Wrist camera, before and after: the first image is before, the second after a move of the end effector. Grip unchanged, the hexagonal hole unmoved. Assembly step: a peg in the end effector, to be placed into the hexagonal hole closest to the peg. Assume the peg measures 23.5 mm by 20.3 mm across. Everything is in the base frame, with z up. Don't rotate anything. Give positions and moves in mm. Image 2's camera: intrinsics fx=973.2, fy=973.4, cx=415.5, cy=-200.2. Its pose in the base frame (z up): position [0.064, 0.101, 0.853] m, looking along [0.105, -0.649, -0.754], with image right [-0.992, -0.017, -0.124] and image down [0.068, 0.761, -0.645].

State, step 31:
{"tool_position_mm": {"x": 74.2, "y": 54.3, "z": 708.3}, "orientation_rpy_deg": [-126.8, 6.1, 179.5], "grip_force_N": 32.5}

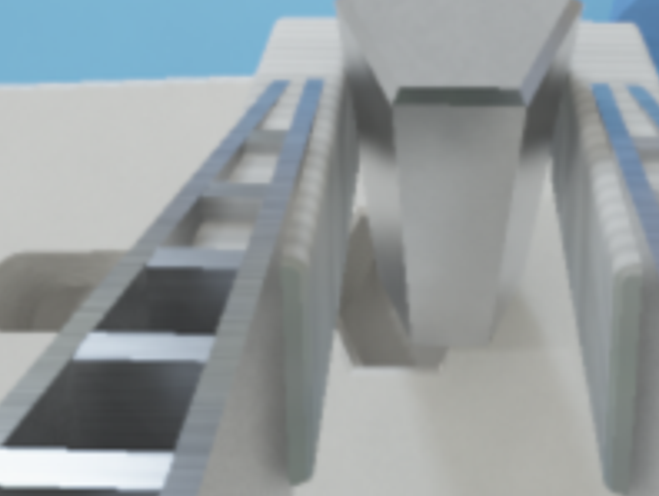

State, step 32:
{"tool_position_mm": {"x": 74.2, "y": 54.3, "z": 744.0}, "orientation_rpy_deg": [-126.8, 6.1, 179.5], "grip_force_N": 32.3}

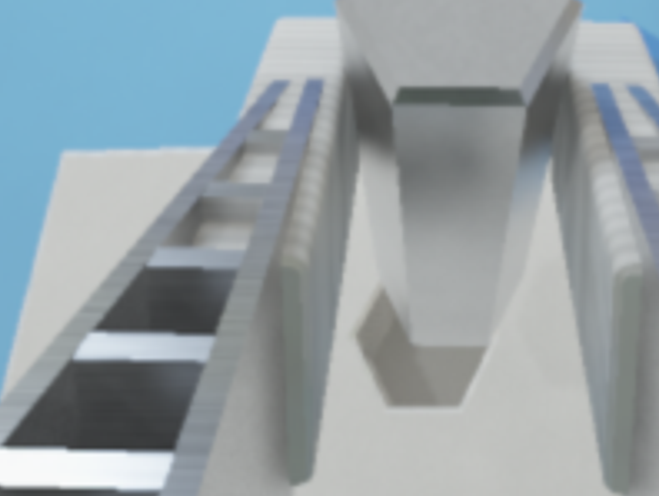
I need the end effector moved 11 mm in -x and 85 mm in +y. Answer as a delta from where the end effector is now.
{"x": -11.0, "y": 85.0, "z": 0.0}

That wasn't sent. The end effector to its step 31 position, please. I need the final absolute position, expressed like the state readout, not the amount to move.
{"x": 74.2, "y": 54.3, "z": 708.3}
